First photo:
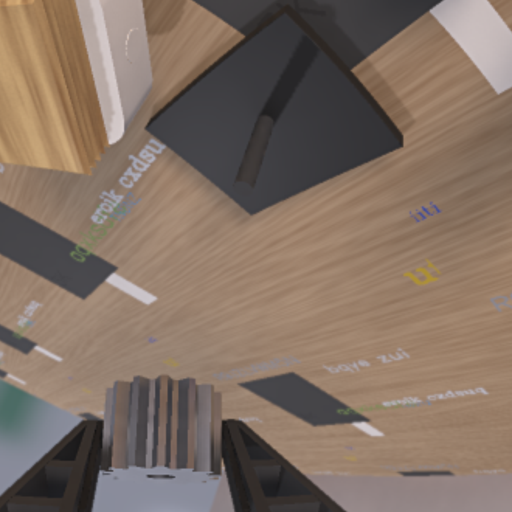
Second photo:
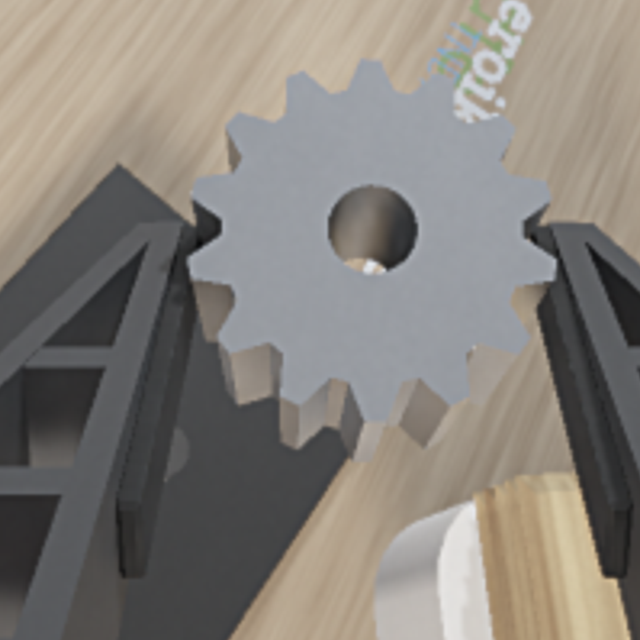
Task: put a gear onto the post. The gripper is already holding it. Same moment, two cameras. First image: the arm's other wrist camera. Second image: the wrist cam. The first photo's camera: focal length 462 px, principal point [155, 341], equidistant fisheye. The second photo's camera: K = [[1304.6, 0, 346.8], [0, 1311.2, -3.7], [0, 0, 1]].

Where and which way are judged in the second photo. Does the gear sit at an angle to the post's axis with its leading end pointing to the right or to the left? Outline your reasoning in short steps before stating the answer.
Leading end at [359, 296]
10 mm back along its center line: [366, 262]
If it were straight, that would be at [405, 259]
The difference has a component of 37.0 px to the left
At about 12.29 px/mm, that's 37.0 / 12.29 = 3.0 mm
Its rear end leans asin(3.0 / 10) = 17° that way, so its leading end points to the right
=> Right

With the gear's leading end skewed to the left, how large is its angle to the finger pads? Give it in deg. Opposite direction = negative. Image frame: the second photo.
+2

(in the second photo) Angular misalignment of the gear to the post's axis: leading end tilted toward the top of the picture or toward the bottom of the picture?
Up
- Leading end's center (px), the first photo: [163, 395]
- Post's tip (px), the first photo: [242, 188]
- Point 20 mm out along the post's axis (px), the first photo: [224, 240]
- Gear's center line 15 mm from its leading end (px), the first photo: [161, 460]
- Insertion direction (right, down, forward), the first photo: [0.34, -0.87, 0.36]
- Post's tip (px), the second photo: [164, 449]
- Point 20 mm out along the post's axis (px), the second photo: [206, 414]
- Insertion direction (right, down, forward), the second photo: [-0.34, 0.47, 0.81]
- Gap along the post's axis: 65.5 mm
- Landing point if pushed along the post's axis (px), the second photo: [174, 450]
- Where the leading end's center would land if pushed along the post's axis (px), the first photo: [239, 187]

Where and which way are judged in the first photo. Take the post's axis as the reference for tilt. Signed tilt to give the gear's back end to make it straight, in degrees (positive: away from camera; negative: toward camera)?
+4°
